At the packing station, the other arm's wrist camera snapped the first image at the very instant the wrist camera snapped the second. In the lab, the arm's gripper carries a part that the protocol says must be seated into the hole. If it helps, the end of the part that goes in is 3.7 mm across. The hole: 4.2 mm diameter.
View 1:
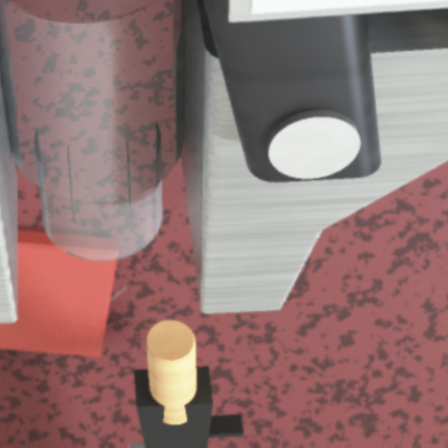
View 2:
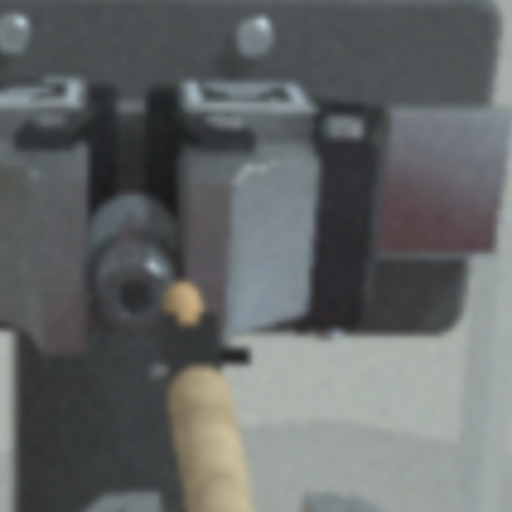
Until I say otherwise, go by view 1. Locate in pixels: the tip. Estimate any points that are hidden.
(170, 340)
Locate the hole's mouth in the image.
(102, 217)
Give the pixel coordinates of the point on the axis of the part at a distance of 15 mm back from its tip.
(175, 429)
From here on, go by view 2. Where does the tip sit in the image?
(181, 299)
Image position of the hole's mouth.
(135, 298)
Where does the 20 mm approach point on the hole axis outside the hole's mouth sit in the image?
(138, 359)
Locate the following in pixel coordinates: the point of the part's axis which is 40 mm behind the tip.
(216, 484)
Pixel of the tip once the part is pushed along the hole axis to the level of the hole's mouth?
(176, 269)
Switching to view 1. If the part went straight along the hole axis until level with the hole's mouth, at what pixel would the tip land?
(170, 251)
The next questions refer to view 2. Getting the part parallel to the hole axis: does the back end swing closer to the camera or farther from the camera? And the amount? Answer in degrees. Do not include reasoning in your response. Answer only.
Closer, 4°
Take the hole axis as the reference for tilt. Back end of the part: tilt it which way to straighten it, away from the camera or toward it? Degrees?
Toward the camera, 4°
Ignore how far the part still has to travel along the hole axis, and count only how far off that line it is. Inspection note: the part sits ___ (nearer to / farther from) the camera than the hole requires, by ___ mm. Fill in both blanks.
Nearer to, 3 mm
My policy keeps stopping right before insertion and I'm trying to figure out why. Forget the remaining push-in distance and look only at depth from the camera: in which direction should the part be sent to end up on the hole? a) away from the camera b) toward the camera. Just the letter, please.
a
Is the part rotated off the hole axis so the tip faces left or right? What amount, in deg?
Left, 1°
